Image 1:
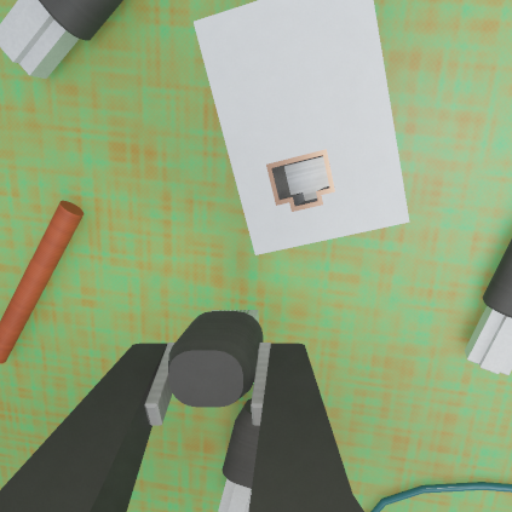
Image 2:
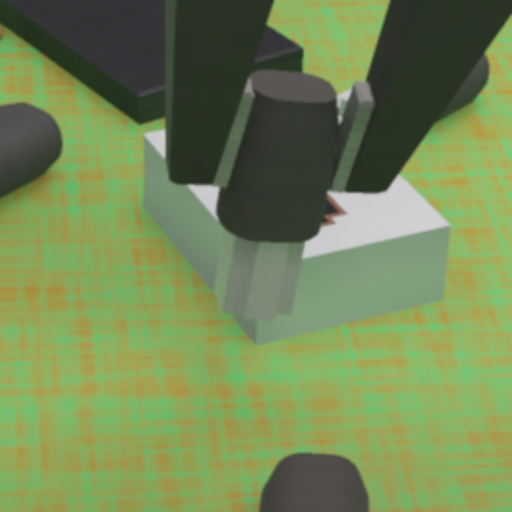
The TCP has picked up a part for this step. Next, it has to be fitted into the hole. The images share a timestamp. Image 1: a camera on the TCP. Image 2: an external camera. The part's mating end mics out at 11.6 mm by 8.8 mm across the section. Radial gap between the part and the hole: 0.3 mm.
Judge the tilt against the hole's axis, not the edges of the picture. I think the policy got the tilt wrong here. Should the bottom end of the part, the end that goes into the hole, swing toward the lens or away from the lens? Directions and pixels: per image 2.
away
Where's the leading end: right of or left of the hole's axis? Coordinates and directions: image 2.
left
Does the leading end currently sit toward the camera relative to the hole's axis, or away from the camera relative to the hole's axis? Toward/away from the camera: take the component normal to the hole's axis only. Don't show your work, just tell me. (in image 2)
toward
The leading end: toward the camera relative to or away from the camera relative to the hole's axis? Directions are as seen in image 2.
toward
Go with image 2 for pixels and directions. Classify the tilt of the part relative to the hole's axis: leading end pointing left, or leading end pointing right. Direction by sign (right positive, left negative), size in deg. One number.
-7
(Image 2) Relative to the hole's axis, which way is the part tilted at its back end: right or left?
right
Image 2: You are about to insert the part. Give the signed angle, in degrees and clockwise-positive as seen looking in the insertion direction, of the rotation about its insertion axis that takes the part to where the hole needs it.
-13°
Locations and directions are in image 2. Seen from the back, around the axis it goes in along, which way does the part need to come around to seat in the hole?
Counterclockwise
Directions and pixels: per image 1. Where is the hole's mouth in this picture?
(300, 178)
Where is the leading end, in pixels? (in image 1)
(236, 322)
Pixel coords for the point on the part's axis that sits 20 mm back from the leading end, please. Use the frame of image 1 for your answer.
(223, 346)
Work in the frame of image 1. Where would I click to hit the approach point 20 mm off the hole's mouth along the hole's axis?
(283, 183)
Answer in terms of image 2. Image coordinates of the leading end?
(252, 303)
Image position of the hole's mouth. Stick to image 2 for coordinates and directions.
(300, 209)
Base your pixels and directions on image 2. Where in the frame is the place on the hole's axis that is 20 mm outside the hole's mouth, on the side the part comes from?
(305, 110)
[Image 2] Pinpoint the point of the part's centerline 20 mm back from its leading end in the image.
(272, 195)
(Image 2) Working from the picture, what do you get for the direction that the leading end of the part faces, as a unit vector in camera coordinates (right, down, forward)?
[-0.21, 0.86, 0.46]
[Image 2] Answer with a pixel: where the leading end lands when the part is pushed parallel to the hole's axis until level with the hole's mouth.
(251, 323)
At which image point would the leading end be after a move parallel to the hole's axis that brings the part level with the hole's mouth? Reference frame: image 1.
(240, 317)
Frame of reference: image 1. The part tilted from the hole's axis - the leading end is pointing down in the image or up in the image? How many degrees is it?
2° down
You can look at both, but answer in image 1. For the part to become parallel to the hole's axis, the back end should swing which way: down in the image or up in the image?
down
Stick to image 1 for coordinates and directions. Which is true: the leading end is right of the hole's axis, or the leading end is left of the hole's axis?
left
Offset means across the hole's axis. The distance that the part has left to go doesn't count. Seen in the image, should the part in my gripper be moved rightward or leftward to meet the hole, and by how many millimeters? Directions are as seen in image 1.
Rightward, 16.1 mm
